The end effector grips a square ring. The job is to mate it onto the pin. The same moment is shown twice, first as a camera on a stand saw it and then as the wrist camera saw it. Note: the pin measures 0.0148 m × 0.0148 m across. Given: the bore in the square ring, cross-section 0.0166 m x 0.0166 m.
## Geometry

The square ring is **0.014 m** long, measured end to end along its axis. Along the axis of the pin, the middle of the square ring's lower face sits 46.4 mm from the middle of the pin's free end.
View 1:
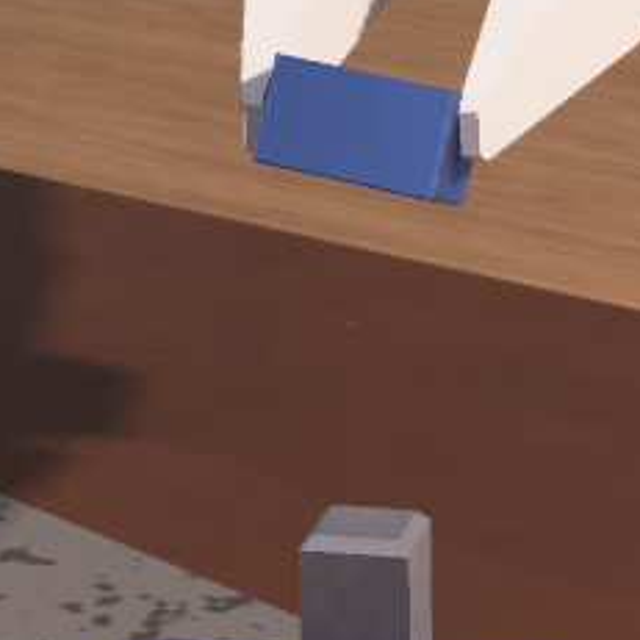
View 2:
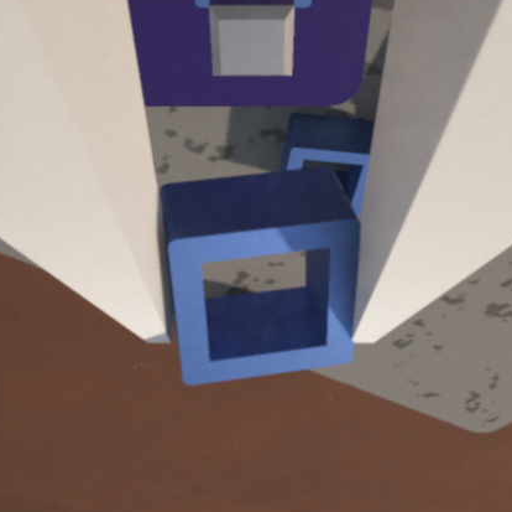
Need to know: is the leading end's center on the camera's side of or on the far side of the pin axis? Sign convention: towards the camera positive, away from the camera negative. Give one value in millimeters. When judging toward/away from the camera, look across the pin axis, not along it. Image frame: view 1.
0.1
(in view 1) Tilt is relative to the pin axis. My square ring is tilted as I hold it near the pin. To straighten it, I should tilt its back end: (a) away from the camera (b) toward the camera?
b
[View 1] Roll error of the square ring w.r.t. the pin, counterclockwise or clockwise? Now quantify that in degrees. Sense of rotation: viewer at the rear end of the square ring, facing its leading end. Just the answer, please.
0.0°
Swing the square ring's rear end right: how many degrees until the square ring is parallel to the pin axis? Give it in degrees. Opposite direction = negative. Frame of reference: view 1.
-13.2
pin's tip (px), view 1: (365, 522)
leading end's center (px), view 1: (359, 184)
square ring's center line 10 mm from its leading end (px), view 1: (376, 109)
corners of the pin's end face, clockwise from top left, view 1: (332, 504), (415, 510), (398, 540), (313, 534)
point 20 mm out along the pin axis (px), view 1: (362, 378)
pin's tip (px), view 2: (252, 47)
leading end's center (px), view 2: (250, 247)
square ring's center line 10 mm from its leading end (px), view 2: (262, 288)
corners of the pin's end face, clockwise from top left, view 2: (218, 19), (284, 19), (283, 74), (221, 74)
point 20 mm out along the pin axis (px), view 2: (251, 124)
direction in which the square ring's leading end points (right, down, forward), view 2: [-0.17, -0.61, 0.77]
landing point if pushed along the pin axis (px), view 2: (252, 48)
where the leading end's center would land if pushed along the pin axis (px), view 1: (365, 522)
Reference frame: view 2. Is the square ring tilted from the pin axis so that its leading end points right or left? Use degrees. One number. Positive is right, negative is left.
-9.8
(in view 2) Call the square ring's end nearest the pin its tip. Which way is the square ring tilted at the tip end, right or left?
Left
